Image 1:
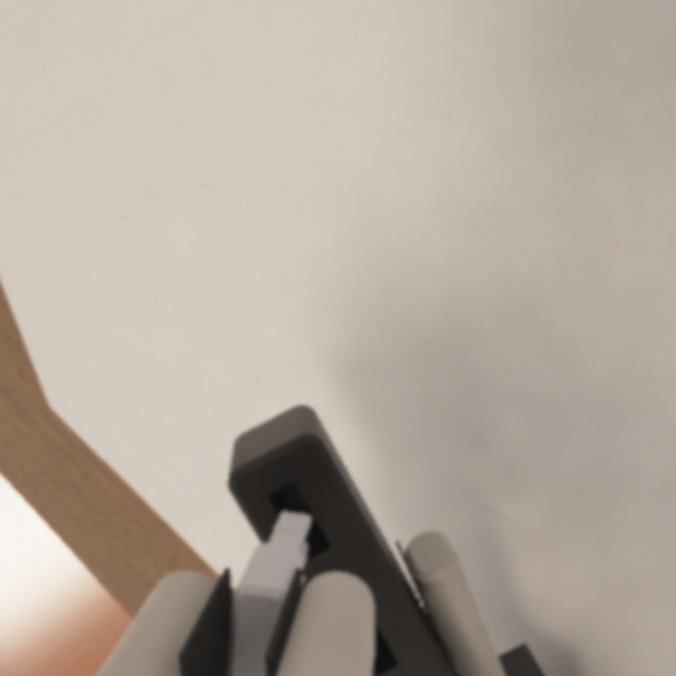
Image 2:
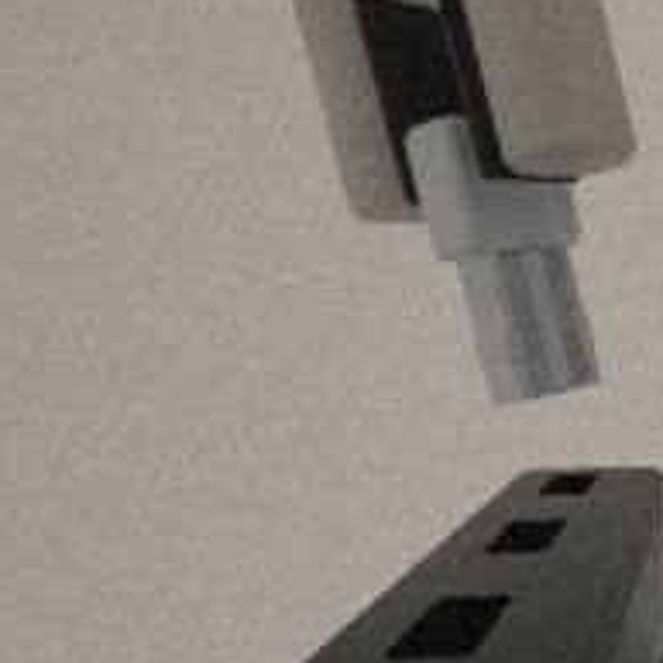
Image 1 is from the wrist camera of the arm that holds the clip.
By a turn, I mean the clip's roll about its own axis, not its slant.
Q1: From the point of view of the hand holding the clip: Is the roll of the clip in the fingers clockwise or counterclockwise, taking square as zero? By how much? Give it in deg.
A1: Clockwise, 8 degrees

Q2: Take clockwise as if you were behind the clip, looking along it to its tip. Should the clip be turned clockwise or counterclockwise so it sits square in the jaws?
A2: Counterclockwise
